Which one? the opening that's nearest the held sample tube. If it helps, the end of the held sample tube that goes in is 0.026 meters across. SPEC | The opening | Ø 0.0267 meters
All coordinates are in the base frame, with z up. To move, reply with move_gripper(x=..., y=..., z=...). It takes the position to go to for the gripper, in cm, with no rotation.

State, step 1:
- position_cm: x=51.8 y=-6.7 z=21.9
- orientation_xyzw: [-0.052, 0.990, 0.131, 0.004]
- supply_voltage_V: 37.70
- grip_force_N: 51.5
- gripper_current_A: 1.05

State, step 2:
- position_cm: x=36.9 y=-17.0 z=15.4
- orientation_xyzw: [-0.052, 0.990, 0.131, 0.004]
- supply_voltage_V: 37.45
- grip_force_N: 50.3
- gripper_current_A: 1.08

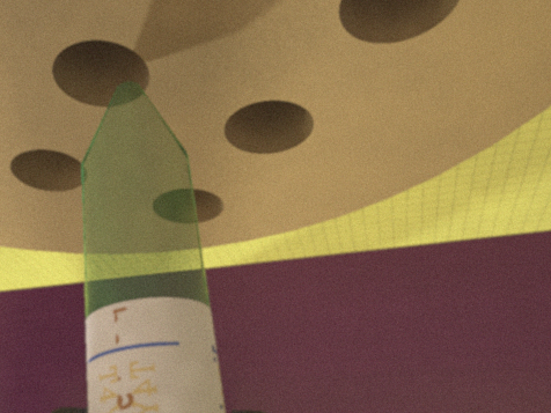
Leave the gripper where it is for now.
move_gripper(x=36.9, y=-17.0, z=15.4)
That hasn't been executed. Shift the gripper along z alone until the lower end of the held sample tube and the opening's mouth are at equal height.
move_gripper(x=36.9, y=-17.0, z=14.7)
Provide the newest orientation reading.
[-0.052, 0.990, 0.131, 0.004]
